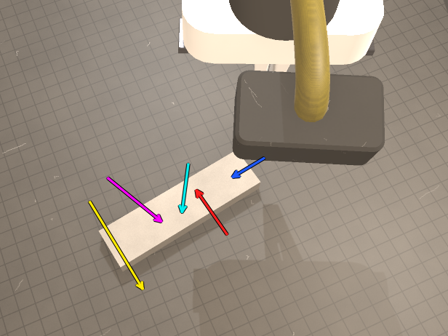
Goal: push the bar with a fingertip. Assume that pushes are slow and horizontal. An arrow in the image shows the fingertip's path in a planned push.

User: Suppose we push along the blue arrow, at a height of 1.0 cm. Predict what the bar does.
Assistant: It slides along with almost no turn.
